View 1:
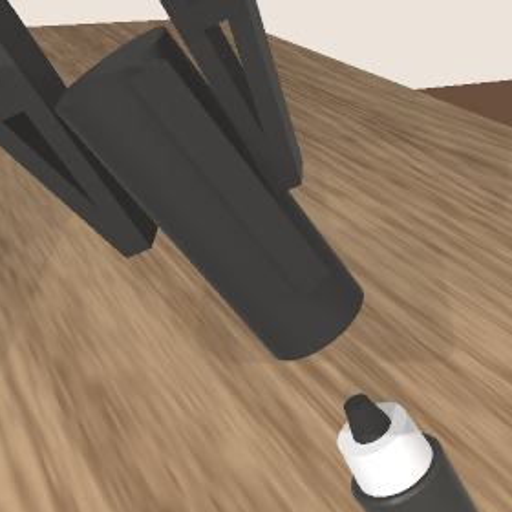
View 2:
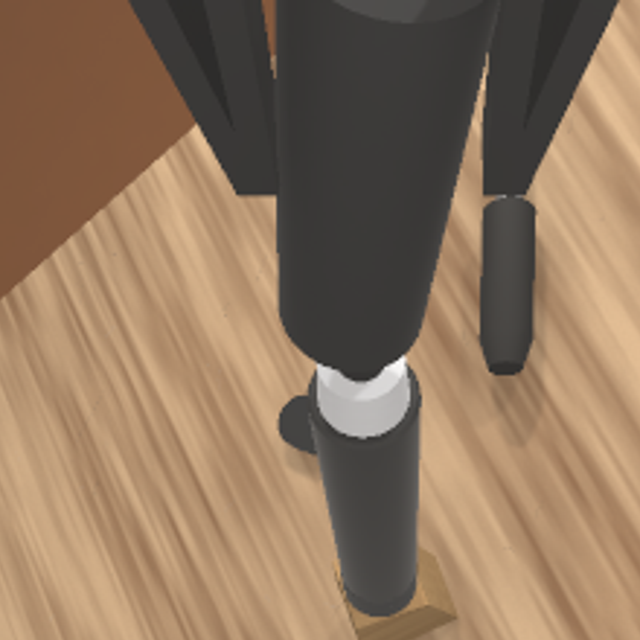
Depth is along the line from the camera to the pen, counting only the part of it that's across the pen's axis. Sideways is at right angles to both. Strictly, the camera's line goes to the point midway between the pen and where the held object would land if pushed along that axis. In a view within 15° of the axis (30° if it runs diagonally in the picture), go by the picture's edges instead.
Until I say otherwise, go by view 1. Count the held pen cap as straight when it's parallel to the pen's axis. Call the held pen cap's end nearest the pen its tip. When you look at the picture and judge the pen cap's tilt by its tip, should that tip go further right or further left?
The tip should go further left.
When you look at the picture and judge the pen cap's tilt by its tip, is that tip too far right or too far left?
The tip is too far right.
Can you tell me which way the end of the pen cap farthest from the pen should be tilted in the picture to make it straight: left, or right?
Right
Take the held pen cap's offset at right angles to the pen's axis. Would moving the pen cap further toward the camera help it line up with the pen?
Yes
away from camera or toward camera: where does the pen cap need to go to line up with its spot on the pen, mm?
toward camera, 4.7 mm
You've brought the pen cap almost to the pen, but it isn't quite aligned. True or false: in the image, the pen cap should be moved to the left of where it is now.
True
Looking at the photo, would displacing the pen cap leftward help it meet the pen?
Yes
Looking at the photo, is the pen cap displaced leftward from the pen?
No
